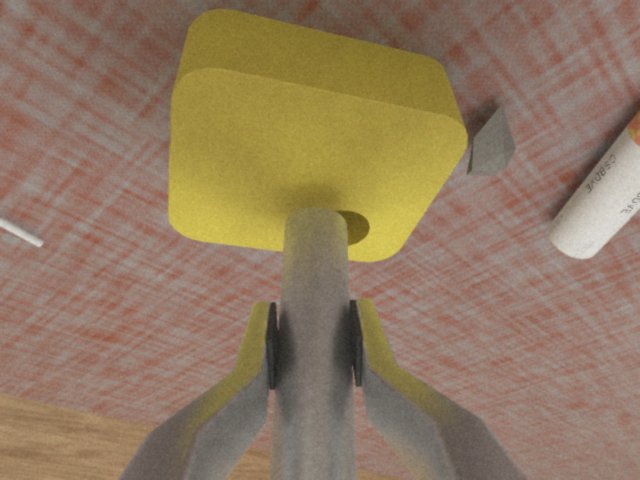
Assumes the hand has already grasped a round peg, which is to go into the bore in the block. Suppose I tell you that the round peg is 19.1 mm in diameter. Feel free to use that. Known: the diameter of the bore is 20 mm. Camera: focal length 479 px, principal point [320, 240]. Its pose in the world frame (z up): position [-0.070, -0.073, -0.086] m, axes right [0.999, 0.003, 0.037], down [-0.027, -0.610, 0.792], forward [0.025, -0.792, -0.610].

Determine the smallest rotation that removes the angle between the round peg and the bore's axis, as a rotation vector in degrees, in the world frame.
[-1, 2, 0]
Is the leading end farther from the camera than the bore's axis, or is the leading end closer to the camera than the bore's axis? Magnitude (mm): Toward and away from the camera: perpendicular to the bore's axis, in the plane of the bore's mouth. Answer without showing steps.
closer, 13.6 mm
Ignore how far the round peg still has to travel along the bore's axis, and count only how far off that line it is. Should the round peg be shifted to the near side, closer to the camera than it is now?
No
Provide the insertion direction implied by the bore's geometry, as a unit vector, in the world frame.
[0.00, 0.00, -1.00]
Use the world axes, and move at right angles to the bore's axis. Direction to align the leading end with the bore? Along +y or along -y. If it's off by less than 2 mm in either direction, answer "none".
-y
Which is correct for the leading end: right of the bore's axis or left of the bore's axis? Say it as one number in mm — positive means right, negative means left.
-7.9
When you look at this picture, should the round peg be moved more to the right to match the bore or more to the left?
right
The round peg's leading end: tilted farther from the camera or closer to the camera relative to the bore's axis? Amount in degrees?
closer, 1°
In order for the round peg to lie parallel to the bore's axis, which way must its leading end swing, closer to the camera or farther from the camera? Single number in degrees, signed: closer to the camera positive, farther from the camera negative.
-1
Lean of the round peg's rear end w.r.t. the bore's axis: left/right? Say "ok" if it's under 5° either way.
ok
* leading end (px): [315, 227]
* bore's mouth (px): [340, 229]
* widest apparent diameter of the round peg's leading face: 62 px
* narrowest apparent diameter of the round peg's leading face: 38 px
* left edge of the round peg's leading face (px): [284, 228]
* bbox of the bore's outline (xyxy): [311, 210, 369, 247]
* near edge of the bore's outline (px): [340, 210]
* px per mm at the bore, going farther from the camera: 1.8
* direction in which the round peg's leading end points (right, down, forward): [0.00, -0.80, 0.60]
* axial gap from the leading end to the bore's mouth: 9.5 mm
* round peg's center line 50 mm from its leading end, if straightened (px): [322, 388]
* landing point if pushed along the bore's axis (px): [314, 204]
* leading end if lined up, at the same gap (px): [342, 252]
